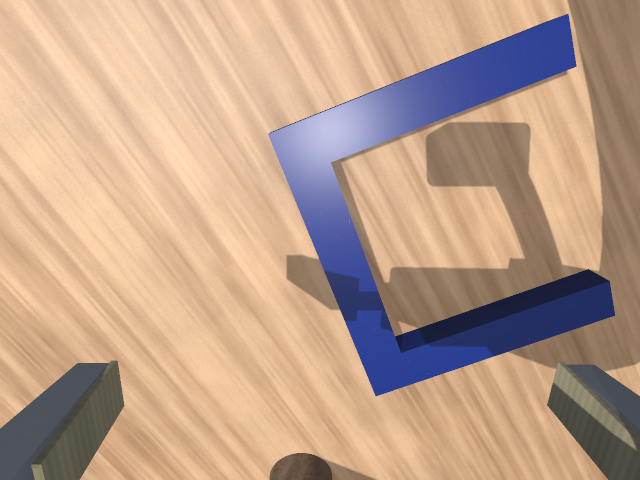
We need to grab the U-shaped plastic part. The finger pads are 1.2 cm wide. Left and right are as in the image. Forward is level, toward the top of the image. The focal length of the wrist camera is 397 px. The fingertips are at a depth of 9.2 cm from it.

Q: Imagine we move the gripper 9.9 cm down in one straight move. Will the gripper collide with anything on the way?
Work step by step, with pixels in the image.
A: Path of the gripper's tip: (342, 383) to (322, 244)
Height above the table: 10.8 cm to 0.9 cm
Nothing is in the way.
Answer: No.
